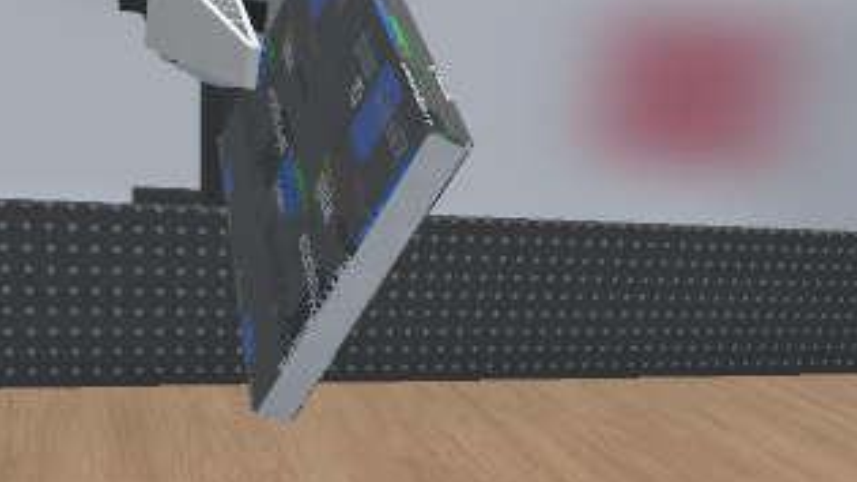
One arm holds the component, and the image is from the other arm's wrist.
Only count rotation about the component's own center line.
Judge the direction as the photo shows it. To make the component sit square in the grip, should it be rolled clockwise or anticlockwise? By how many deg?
16 deg anticlockwise
